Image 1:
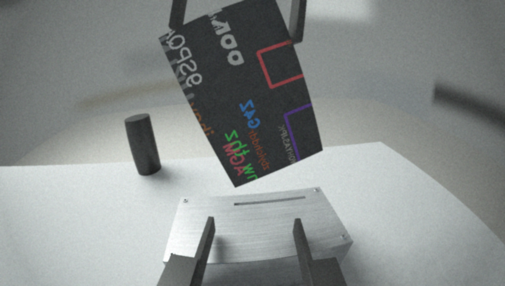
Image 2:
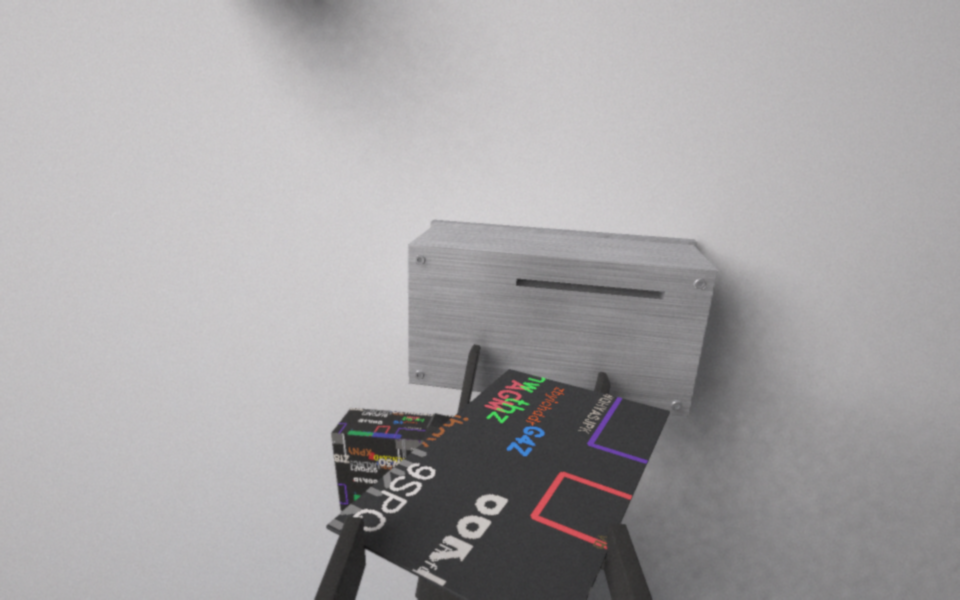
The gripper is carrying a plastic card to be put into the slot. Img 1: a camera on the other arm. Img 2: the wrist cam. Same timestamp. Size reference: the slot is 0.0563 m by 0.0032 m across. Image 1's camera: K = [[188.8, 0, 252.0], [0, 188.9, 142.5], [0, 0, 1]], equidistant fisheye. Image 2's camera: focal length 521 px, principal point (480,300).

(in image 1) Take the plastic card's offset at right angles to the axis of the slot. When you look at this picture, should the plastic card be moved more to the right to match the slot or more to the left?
left

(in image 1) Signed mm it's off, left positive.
-4.5 mm

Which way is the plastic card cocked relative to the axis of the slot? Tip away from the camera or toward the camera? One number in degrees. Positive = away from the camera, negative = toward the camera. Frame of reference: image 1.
+6

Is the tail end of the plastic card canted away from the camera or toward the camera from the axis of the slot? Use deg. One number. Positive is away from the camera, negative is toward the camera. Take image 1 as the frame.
-6

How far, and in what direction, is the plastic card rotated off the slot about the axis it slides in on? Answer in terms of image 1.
2 degrees counterclockwise

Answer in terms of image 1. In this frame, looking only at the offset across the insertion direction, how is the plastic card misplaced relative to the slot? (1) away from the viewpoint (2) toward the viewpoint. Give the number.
2

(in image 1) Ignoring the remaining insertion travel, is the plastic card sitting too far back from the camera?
No.

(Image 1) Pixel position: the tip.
(279,169)

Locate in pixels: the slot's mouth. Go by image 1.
(270,201)

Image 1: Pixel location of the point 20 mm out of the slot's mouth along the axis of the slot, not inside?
(271,180)

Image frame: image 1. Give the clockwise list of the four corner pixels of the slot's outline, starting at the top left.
(234,202), (304,195), (306,198), (234,205)

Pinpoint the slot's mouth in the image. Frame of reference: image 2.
(588,288)

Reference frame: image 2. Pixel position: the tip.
(583,389)

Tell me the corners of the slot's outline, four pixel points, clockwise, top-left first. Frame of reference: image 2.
(516,278), (664,291), (663,299), (515,285)

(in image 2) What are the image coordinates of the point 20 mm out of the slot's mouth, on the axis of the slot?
(590,305)

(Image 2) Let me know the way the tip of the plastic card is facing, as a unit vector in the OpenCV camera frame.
[0.50, -0.28, 0.82]

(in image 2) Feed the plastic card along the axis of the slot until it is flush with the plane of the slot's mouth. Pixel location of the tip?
(581,338)

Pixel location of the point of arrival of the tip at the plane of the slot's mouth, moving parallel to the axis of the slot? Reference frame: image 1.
(275,221)
